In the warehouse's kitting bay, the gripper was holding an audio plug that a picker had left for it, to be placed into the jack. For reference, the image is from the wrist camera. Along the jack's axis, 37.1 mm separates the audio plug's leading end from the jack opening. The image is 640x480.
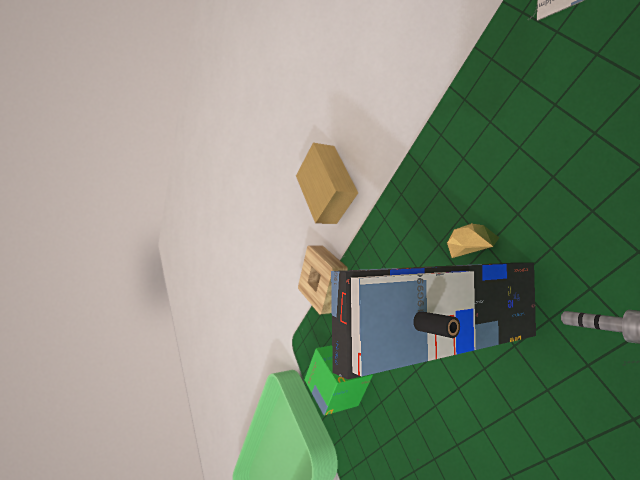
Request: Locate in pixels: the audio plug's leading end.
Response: (563, 317)
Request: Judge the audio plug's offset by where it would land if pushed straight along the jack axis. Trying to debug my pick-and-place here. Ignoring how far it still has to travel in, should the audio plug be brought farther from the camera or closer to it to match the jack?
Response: Farther
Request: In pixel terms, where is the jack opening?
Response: (453, 327)
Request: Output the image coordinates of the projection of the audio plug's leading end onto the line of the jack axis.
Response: (569, 349)
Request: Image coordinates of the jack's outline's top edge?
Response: (453, 321)
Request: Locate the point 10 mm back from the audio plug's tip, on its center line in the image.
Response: (608, 323)
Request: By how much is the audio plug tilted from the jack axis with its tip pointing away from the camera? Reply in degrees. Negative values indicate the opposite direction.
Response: 0
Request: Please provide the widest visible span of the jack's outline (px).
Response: 11
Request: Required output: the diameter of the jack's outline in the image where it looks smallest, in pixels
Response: 7
